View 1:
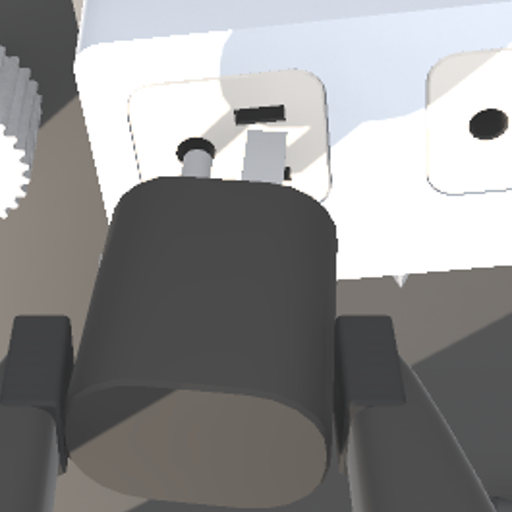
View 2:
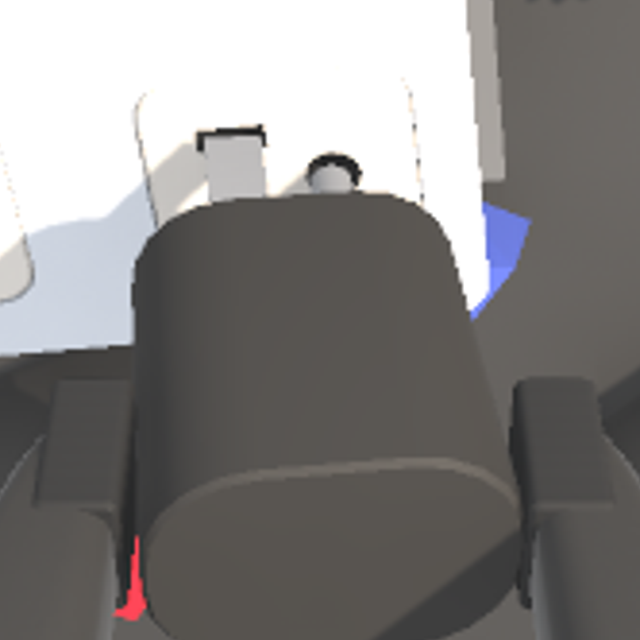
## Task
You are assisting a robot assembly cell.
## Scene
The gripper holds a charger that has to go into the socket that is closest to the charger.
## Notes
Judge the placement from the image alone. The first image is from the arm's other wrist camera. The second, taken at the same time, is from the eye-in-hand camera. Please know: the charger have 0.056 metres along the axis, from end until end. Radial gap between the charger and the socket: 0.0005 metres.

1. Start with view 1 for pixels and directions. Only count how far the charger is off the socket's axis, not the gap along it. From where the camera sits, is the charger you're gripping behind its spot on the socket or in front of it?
Behind

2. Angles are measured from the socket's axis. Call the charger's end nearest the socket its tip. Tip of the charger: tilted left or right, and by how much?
Right by 7°

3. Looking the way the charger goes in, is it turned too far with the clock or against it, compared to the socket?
With it
